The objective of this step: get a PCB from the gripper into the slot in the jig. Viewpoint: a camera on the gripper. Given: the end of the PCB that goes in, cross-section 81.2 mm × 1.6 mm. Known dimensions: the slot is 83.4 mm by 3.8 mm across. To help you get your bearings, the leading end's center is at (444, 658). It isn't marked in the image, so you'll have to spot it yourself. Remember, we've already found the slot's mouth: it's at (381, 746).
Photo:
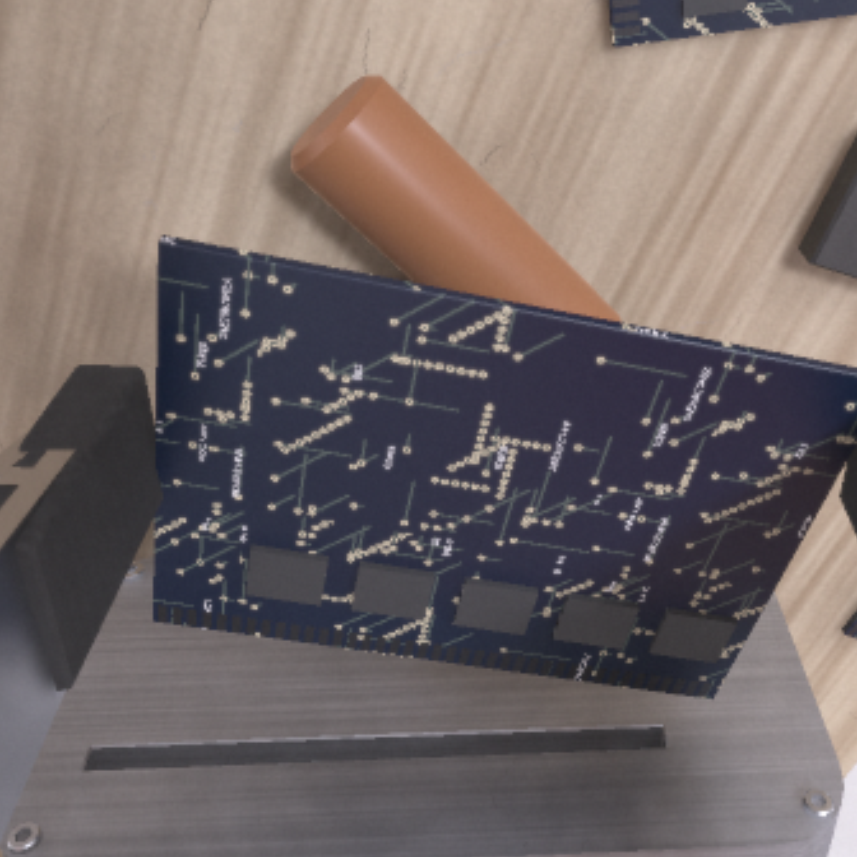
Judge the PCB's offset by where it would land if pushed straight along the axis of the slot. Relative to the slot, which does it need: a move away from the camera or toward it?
toward
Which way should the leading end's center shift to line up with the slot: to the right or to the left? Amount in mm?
Left, 10 mm
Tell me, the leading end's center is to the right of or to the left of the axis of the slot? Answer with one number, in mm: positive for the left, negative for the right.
-10
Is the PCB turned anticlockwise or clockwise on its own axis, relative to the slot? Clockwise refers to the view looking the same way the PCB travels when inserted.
Clockwise
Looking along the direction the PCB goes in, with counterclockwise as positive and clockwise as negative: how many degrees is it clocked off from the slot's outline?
-3°
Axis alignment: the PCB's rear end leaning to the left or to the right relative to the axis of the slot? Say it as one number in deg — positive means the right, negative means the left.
10
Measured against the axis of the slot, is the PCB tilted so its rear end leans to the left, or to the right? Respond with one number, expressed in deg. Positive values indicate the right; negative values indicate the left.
10
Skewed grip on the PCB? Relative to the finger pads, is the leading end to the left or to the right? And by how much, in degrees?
Left, 11 degrees
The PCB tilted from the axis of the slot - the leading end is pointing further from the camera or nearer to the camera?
Further
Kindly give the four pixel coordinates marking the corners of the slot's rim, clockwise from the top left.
(91, 746), (662, 725), (666, 746), (82, 769)
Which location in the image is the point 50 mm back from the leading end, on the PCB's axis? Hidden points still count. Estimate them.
(518, 397)
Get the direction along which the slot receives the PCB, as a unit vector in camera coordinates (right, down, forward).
[-0.03, 0.87, 0.50]
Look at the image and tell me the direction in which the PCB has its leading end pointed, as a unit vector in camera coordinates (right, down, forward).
[-0.23, 0.78, 0.58]
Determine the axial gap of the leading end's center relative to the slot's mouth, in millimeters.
13 mm
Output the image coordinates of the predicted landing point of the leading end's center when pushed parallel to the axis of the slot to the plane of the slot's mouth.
(445, 719)
